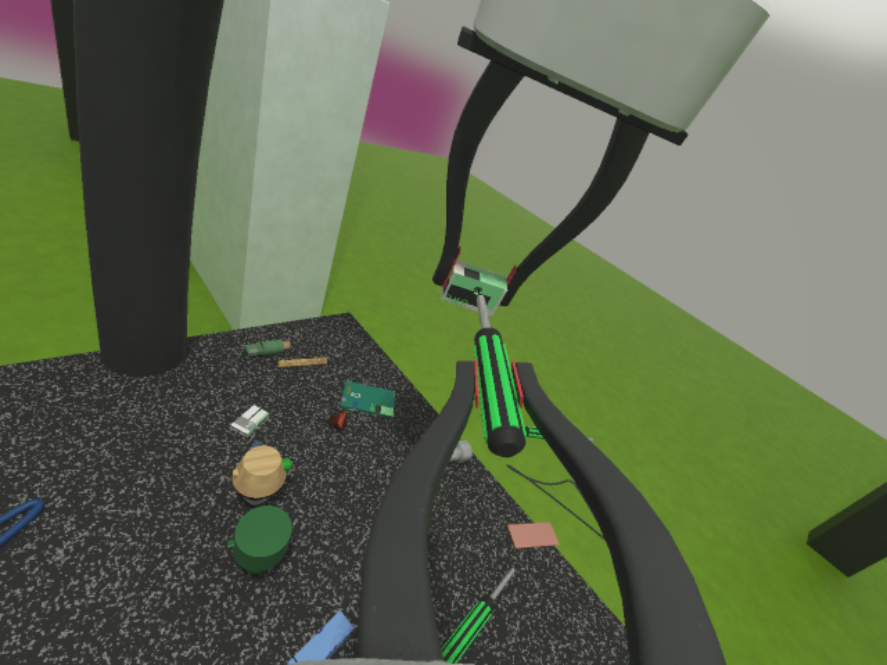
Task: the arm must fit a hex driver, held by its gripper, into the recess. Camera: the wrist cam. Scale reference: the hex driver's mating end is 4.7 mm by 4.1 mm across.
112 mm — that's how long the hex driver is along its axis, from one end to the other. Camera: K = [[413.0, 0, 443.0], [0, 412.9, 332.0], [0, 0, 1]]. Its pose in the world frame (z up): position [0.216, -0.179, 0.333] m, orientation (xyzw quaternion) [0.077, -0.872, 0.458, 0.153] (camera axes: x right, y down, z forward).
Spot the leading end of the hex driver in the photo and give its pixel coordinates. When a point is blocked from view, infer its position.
(480,298)
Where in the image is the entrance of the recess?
(477,290)
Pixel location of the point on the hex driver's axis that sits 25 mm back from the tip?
(484,320)
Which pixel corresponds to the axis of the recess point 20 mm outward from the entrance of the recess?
(478,310)
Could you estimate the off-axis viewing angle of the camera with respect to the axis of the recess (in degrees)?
35
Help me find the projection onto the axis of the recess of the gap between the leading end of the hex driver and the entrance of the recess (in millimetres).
21.5
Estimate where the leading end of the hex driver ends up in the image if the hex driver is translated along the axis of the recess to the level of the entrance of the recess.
(479,277)
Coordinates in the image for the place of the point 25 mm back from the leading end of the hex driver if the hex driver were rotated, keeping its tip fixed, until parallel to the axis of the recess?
(482,326)
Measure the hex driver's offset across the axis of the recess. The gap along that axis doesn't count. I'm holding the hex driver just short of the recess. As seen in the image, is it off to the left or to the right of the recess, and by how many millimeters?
To the right, 1.5 mm
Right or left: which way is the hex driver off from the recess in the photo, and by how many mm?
Right, 1.5 mm
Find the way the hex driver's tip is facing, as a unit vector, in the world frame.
[-0.02, -1.00, -0.05]
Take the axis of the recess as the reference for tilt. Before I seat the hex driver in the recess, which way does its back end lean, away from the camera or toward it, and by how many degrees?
Toward the camera, by 9 degrees.
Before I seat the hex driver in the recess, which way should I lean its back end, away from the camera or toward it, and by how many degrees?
Away from the camera, by 9 degrees.
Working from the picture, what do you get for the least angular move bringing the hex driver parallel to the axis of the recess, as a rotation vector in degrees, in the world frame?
[-9, 0, 1]
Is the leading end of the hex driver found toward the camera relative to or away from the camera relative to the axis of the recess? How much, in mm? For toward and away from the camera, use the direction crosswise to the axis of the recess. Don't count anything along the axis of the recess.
9.7 mm toward
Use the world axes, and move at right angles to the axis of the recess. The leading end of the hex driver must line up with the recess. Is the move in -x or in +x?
-x
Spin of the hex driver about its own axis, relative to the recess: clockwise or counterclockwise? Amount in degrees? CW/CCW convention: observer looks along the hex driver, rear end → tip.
Can't tell exactly from this view: probably between 1° counterclockwise and 53° counterclockwise. I'd look again from closer, or from another side.
